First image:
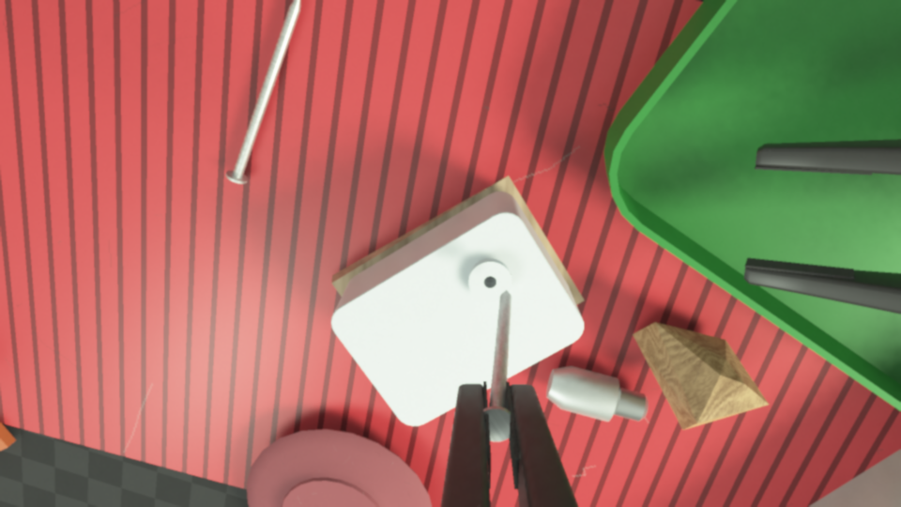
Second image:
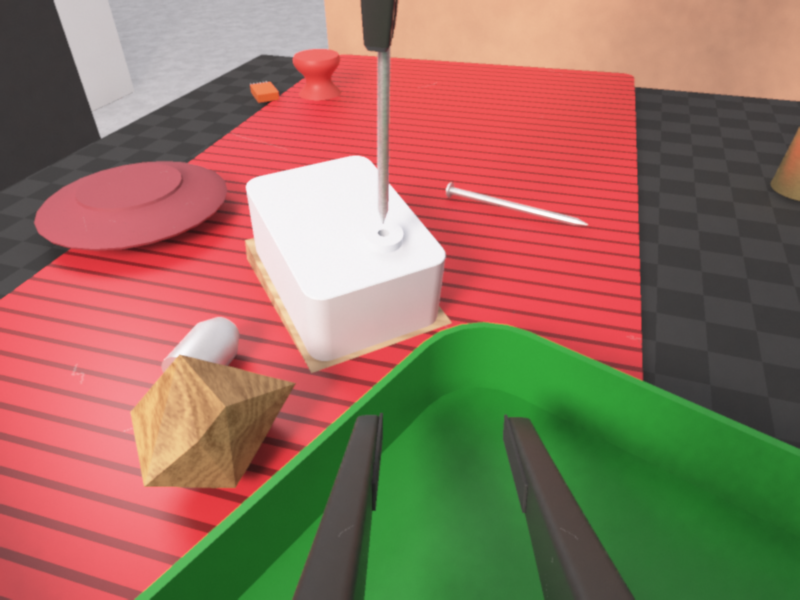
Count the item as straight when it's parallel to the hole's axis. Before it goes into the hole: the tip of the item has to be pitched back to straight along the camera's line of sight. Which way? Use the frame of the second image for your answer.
Away from the lens
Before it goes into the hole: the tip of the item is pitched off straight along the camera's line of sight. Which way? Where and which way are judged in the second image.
Toward the lens
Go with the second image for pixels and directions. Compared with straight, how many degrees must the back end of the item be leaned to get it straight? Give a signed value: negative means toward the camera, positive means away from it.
-5°
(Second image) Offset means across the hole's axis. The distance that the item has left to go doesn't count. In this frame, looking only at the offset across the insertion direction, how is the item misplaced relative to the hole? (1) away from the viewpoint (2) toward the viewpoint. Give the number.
2
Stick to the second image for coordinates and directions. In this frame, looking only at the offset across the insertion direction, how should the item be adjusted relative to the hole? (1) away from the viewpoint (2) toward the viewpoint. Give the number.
1
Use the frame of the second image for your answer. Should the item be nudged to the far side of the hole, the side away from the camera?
Yes
